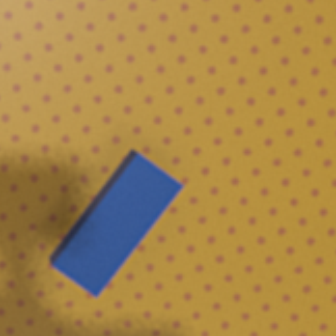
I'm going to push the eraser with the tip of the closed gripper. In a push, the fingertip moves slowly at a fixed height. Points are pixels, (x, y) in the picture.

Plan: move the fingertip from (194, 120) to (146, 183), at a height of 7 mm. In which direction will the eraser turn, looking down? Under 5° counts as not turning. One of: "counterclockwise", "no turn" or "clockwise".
no turn
